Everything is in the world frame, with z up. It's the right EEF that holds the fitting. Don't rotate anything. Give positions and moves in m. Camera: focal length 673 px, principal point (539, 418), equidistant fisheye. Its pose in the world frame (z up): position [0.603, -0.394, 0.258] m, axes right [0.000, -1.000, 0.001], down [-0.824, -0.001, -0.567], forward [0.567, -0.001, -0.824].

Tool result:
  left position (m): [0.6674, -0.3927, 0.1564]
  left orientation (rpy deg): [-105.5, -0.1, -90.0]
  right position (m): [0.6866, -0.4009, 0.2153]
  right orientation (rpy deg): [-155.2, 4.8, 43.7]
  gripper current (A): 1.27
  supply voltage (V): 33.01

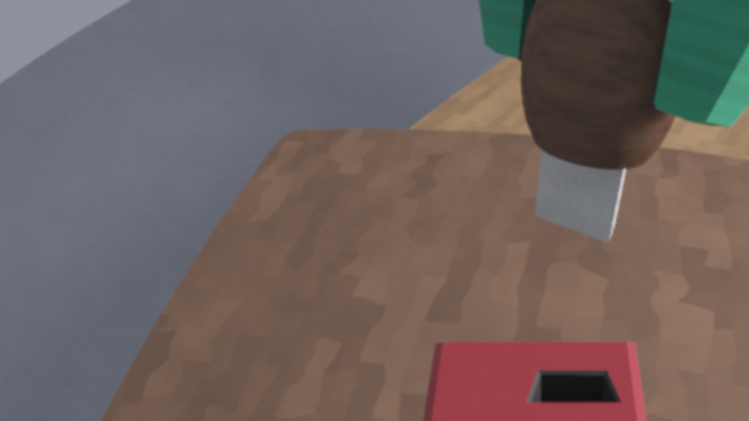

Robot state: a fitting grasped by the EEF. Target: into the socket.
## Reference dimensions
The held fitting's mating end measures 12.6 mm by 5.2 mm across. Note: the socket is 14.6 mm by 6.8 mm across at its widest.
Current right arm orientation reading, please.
[-155.2, 4.8, 43.7]
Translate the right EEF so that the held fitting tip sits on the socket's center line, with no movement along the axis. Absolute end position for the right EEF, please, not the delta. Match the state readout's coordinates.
[0.6783, -0.4008, 0.2163]
